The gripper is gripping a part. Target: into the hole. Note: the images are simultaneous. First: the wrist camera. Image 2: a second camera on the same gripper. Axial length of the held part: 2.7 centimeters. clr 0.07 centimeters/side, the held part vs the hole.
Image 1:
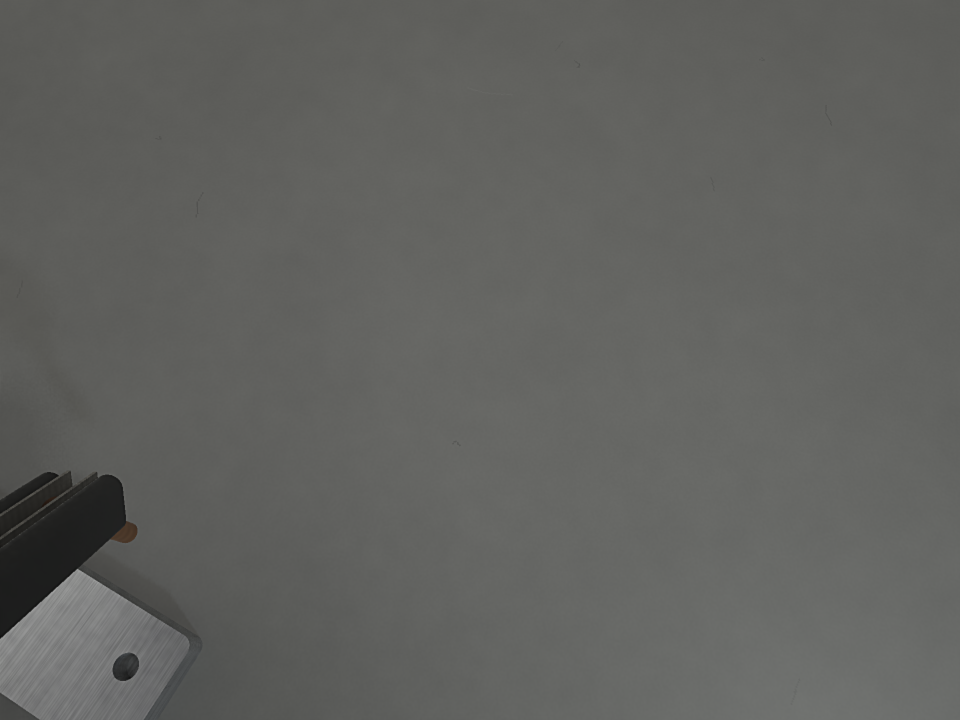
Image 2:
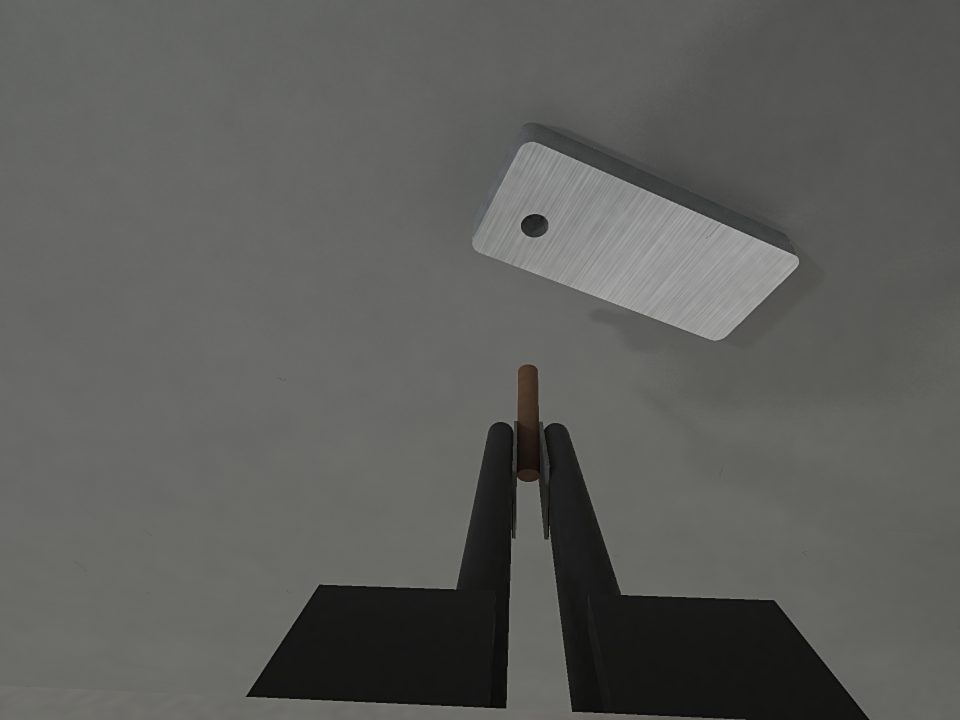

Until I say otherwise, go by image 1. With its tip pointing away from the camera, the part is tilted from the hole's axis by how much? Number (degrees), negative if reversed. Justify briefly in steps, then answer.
Tip at [127, 532]
10 mm back along its center line: [103, 525]
If it were straight, that would be at [103, 524]
The difference has a component of 0.1 px towards the camera
At about 4.76 px/mm, that's 0.1 / 4.76 = 0.0 mm
Its rear end leans asin(0.0 / 10) = 0° that way
=> 0
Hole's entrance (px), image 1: [125, 666]
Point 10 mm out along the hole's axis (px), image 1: [102, 668]
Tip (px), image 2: [528, 371]
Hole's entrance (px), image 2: [534, 225]
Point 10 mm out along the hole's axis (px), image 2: [535, 255]
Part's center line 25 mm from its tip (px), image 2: [528, 465]
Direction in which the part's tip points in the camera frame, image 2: [0.05, -0.72, 0.69]
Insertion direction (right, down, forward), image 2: [0.05, -0.72, 0.69]
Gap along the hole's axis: 16.3 mm
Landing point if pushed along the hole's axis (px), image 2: [527, 321]
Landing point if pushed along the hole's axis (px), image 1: [160, 543]
